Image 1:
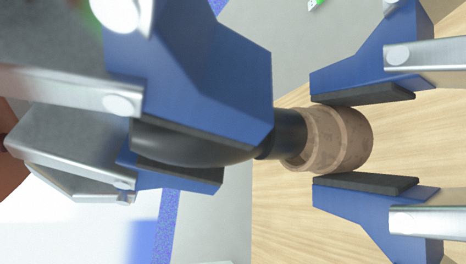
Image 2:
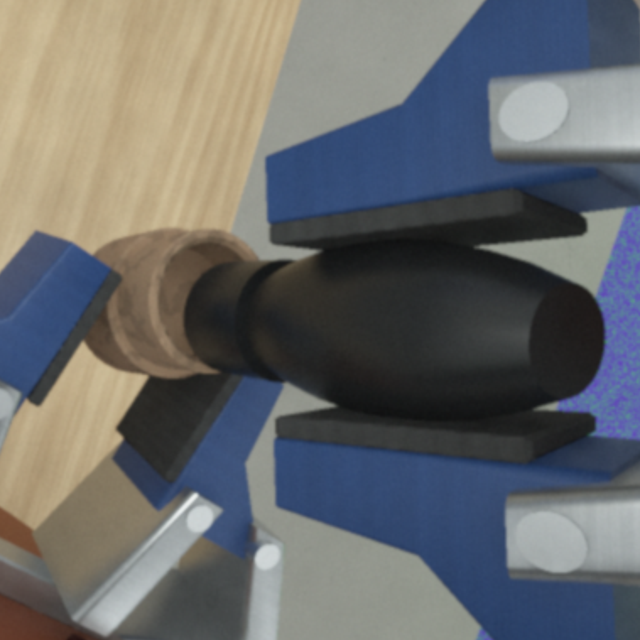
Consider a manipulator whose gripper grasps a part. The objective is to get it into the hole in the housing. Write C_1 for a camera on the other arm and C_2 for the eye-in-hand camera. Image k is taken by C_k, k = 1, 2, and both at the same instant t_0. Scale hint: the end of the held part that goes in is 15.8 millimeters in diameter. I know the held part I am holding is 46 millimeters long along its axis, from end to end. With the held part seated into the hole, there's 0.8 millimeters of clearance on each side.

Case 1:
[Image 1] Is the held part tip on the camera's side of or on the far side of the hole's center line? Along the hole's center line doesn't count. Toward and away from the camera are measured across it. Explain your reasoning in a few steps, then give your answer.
Image 1: tip at [289, 134], hole at [292, 139]
Image 2: tip at [227, 317], hole at [213, 300]
Let g be the gap along the axis, d the offset away from image 1's camera, and s the offset downward in image 1
s ≈ -1.7 mm
In image 1 it looks 0.8 mm out along the axis: 0.75 g + 0.66 d + 0.01 s = 0.8
In image 2 it looks 2.4 mm across the axis (down is positive): -0.83 d - 0.56 s = 2.4
Solving: g = 2.6 mm, d = -1.7 mm
Final answer: Camera's side
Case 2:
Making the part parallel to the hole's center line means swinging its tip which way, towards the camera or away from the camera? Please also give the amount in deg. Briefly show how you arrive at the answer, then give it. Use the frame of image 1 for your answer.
Tip at [289, 134]
30 mm back along its center line: [199, 130]
If it were straight, that would be at [197, 134]
The difference has a component of 1.5 px towards the camera
At about 1.24 px/mm, that's 1.5 / 1.24 = 1.2 mm
Its back end leans asin(1.2 / 30) = 2° that way, so its tip points away from the camera
Final answer: Towards, 2°
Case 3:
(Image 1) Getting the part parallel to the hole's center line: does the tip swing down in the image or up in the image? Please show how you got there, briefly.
Tip at [289, 134]
30 mm back along its center line: [199, 130]
If it were straight, that would be at [197, 134]
The difference has a component of 3.2 px up in the image
At about 3.95 px/mm, that's 3.2 / 3.95 = 0.8 mm
Its back end leans asin(0.8 / 30) = 2° that way, so its tip points down in the image
Final answer: Up
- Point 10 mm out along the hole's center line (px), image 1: [267, 139]
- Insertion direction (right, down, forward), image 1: [0.89, 0.01, 0.45]
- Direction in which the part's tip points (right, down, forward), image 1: [0.87, 0.03, 0.48]
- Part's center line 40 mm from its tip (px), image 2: [499, 336]
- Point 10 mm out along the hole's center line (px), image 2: [258, 298]
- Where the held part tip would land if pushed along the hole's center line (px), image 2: [216, 317]
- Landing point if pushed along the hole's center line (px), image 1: [296, 134]
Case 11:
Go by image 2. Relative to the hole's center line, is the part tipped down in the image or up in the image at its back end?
Down
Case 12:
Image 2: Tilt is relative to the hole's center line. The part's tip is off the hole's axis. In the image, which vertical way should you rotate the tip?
Down
